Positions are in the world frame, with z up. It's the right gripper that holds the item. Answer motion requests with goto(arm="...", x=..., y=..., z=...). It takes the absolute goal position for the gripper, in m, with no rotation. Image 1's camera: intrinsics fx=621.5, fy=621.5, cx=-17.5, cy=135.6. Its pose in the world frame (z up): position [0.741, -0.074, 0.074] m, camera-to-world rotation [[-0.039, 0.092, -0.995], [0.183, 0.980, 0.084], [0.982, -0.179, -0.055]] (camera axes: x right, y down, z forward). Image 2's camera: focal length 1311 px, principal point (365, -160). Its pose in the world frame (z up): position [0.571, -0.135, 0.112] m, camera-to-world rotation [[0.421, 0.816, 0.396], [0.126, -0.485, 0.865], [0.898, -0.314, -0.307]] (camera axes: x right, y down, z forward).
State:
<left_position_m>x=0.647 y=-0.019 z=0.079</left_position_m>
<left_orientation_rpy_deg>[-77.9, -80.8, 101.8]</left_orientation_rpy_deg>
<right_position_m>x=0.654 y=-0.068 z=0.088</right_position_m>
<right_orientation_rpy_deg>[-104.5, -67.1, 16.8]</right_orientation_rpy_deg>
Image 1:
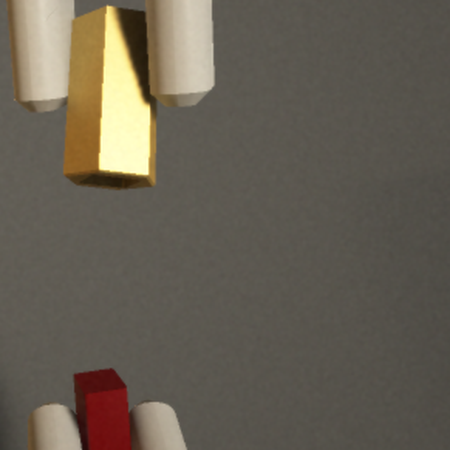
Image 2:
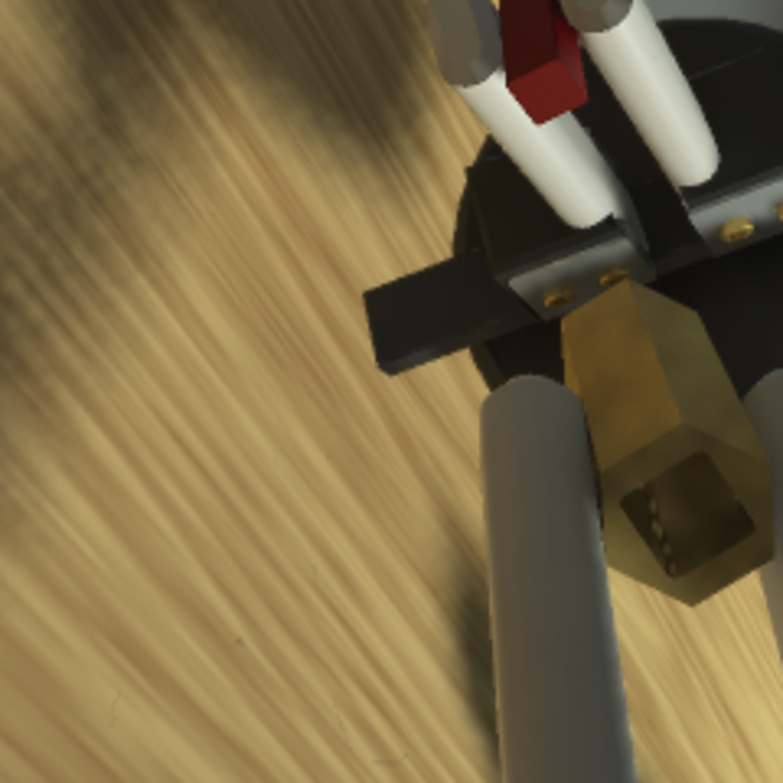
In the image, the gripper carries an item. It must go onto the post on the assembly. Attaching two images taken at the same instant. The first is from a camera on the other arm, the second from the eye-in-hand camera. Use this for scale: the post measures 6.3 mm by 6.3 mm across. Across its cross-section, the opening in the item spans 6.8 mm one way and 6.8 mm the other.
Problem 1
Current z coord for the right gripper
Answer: 0.088
